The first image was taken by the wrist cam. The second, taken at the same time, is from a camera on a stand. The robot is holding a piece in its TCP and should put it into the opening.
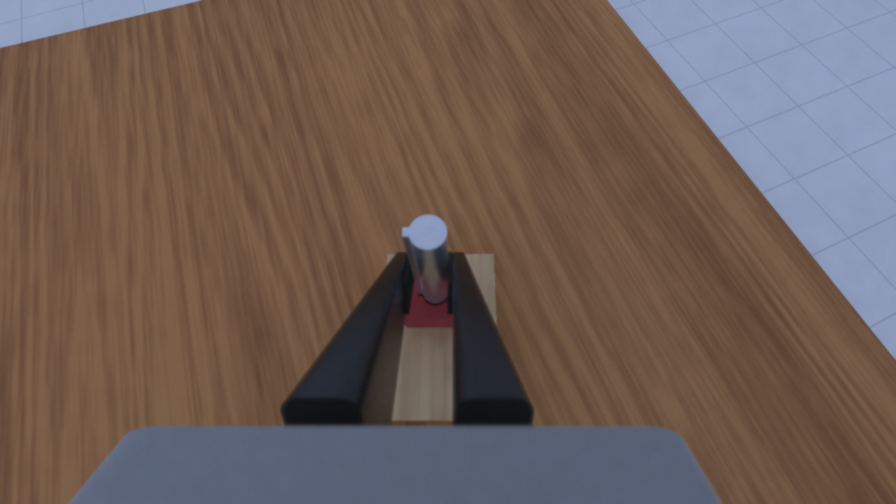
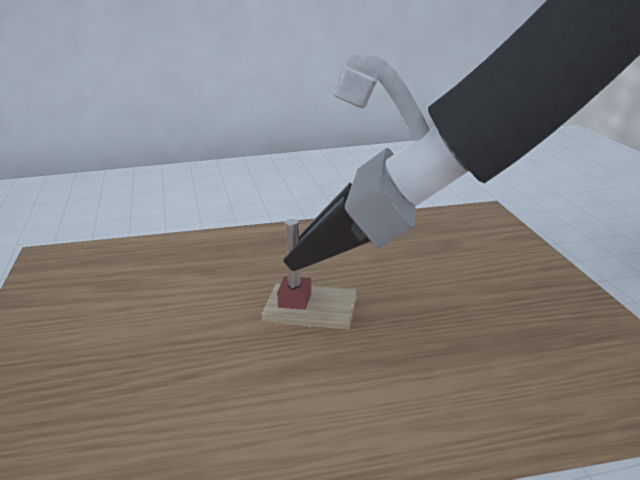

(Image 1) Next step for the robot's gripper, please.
It's lined up and straight, so slide it straight in.
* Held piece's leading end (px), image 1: (435, 290)
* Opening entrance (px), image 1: (436, 291)
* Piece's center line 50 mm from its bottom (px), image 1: (429, 244)
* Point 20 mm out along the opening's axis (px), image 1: (434, 276)
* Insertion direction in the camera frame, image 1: [0.00, 0.39, 0.92]
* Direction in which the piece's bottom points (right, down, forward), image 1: [0.00, 0.39, 0.92]
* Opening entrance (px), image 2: (294, 284)
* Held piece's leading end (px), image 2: (294, 283)
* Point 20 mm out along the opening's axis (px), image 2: (293, 264)
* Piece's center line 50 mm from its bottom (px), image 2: (292, 231)
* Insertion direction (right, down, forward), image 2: [0.02, 0.89, 0.45]
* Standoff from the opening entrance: 1.2 mm
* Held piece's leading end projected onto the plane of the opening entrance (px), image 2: (294, 284)
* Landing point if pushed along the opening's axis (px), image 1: (435, 291)
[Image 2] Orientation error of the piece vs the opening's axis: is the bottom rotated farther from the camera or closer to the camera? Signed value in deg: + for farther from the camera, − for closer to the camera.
0
